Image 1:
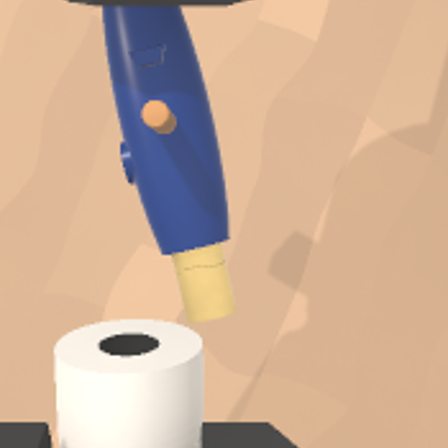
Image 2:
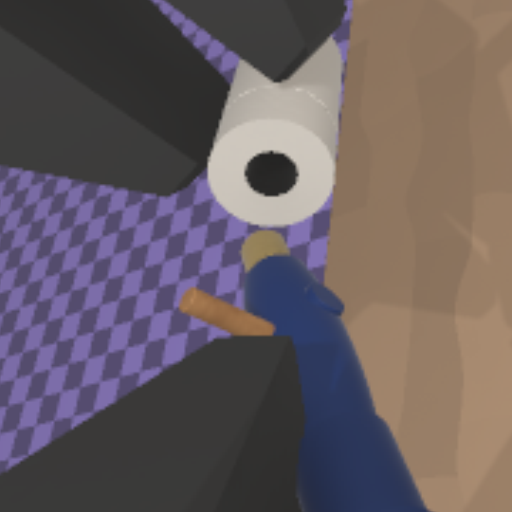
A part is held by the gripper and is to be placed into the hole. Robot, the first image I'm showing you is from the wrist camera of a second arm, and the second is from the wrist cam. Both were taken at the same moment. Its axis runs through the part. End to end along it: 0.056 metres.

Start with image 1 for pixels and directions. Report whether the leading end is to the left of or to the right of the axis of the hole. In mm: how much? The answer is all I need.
Right, 7 mm

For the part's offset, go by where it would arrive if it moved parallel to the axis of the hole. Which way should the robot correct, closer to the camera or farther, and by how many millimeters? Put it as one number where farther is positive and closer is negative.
-4 mm

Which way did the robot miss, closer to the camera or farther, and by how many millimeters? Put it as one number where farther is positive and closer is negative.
+4 mm

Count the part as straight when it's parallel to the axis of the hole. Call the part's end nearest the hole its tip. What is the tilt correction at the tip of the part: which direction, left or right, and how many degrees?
Left, 11.9°

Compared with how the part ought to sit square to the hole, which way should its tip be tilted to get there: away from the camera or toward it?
Away from the camera

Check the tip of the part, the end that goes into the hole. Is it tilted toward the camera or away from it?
Toward the camera
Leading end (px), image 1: [212, 316]
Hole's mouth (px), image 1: [128, 344]
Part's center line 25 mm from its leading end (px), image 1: [141, 12]
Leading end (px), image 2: [263, 248]
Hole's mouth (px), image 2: [271, 174]
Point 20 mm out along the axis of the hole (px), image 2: [244, 319]
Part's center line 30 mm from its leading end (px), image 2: [354, 485]
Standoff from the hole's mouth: 1 mm
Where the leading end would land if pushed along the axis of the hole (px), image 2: [263, 243]
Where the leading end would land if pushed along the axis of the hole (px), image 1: [212, 325]
